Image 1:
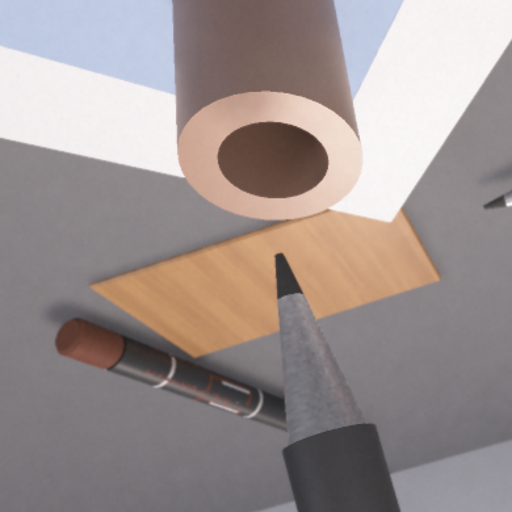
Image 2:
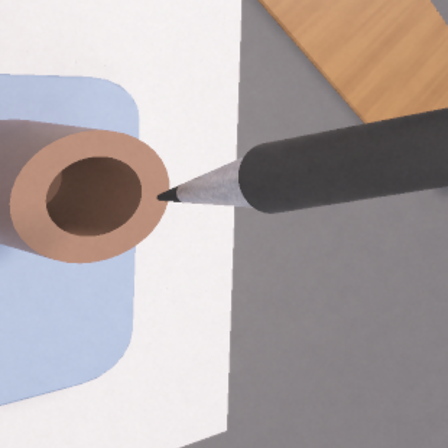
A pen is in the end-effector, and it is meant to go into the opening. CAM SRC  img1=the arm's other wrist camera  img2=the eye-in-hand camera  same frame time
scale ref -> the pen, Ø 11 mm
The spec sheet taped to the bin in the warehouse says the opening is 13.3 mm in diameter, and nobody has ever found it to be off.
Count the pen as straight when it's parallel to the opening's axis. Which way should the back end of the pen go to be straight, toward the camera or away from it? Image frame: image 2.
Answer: Toward the camera, by 5°.

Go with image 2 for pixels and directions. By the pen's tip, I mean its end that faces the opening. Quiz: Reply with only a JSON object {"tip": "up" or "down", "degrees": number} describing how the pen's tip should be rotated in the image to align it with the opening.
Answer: {"tip": "up", "degrees": 14}

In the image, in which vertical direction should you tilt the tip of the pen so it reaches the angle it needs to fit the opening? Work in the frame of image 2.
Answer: Up

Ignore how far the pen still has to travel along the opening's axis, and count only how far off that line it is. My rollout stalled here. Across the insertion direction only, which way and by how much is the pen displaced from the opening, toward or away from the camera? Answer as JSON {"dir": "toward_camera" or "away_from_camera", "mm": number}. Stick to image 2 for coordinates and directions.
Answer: {"dir": "away_from_camera", "mm": 3.3}

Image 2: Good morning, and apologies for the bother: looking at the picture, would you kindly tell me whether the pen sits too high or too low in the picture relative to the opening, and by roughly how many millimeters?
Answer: Too high, by 1.8 mm

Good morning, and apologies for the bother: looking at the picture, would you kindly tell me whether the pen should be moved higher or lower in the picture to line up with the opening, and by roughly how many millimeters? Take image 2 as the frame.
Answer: Lower, by 1.8 mm

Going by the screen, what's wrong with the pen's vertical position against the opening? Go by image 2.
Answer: It's high
